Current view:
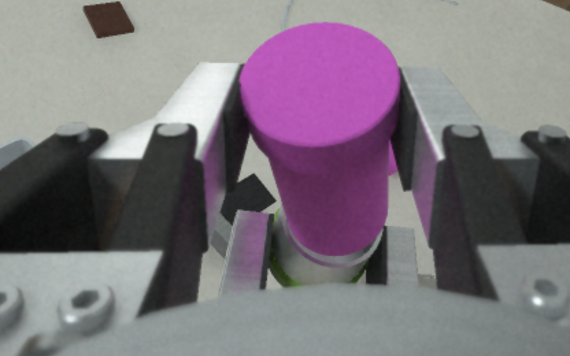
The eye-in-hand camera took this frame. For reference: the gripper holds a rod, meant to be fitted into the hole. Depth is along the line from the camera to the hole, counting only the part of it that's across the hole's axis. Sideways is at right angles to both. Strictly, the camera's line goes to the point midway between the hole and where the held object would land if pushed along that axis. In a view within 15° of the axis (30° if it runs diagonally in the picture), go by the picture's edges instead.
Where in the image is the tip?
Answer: (337, 206)
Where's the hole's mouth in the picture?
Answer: (333, 215)
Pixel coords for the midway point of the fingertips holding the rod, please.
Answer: (320, 99)
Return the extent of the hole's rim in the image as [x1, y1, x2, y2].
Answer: [285, 173, 378, 263]
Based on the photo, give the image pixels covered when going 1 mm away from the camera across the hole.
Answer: 2.8
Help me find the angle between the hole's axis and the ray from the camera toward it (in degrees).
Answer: 30.7 deg
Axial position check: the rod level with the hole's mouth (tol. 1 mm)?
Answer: no
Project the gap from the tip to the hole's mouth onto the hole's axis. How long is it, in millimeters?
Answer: 14 mm
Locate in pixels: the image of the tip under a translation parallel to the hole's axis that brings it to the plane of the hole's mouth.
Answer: (326, 226)
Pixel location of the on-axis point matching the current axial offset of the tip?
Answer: (344, 194)
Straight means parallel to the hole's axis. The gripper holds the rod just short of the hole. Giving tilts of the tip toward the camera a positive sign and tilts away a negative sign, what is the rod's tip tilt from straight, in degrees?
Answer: -10.0°
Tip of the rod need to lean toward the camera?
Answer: Yes
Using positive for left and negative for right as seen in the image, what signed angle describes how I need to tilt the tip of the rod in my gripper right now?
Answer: 15.9°
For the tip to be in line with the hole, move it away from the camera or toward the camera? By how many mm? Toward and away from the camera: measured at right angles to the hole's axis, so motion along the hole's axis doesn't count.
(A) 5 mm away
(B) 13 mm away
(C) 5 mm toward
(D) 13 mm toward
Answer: A
